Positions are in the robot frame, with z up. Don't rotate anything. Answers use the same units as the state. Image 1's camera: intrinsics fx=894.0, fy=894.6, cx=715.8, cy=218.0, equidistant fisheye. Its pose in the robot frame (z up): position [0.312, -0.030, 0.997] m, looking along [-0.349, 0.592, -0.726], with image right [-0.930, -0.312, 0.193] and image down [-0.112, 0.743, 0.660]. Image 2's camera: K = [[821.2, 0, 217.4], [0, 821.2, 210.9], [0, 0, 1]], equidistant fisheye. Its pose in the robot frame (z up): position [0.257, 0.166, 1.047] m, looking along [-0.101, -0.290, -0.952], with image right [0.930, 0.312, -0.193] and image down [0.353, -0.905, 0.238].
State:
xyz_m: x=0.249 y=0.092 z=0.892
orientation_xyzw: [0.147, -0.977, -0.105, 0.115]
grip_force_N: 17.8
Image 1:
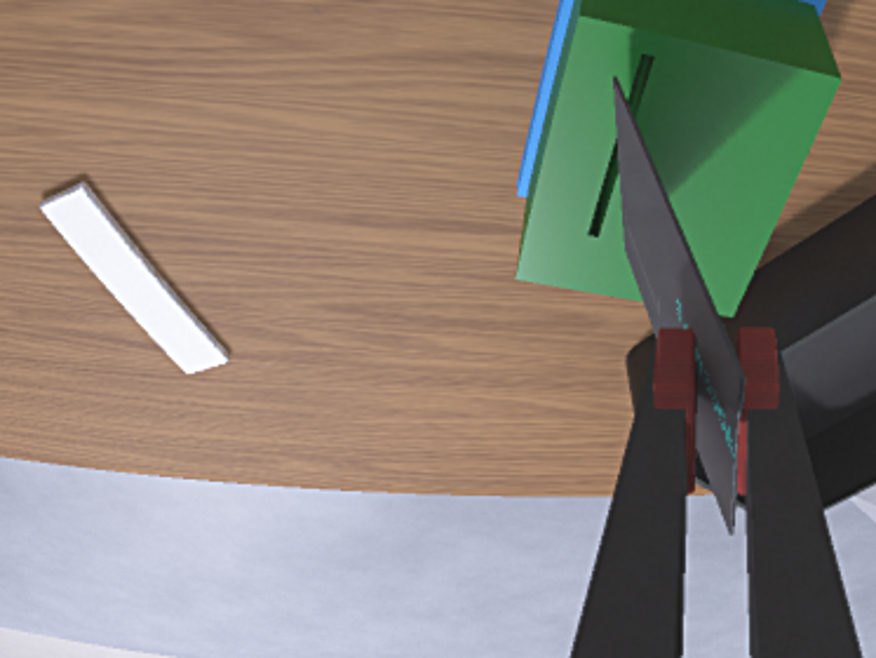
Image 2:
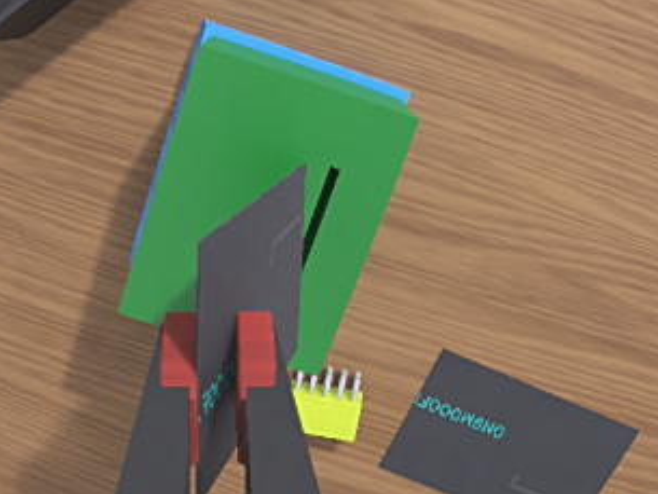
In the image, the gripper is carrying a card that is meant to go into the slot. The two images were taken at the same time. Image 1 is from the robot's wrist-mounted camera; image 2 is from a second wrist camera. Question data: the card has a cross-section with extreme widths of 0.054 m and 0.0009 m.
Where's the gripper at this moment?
x=0.249 y=0.092 z=0.892
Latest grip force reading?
17.8 N
